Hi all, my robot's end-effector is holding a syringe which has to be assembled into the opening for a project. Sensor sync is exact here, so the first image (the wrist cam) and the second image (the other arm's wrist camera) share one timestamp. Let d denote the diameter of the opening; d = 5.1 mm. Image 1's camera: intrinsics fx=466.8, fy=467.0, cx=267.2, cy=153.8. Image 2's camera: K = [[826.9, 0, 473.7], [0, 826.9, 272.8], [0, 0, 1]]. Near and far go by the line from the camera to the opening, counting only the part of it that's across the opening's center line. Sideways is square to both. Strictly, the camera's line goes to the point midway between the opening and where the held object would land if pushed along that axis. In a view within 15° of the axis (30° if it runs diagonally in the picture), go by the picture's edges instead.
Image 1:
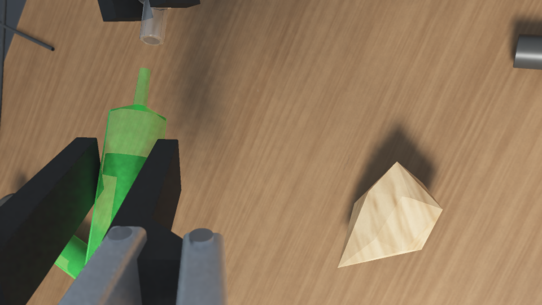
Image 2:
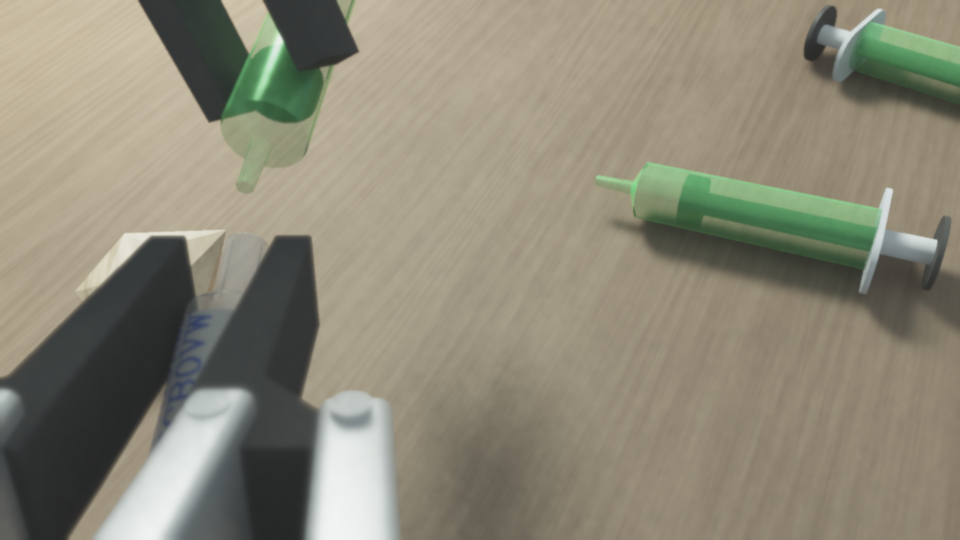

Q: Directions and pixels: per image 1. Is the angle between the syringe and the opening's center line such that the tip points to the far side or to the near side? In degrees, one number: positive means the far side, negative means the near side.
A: -5.5

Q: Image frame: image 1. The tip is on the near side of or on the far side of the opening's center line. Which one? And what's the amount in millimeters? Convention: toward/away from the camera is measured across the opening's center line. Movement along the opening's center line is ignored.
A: Near side, 3 mm

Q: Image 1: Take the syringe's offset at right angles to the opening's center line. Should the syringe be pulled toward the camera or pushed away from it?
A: pushed

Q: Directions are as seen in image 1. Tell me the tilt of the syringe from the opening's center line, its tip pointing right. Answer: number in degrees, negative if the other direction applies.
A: 1.4

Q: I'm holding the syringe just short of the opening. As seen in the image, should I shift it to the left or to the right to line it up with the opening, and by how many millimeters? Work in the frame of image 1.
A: To the right, 1 mm
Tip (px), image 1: (145, 69)
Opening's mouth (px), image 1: (151, 40)
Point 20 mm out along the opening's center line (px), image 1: (144, 100)
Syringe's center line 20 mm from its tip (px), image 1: (135, 133)
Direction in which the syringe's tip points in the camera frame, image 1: [0.11, -0.99, 0.13]
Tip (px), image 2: (244, 187)
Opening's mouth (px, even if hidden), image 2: (247, 244)
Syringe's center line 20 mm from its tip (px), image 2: (271, 117)
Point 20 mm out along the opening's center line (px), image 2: (264, 164)
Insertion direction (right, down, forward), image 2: [0.00, 0.80, -0.61]
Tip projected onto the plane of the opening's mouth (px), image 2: (234, 234)
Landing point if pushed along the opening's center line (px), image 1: (149, 36)

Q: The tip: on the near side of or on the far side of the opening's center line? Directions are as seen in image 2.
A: Near side

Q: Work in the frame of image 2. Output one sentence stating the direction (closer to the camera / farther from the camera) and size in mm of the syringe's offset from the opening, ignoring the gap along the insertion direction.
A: The syringe is 2 mm closer to the camera.
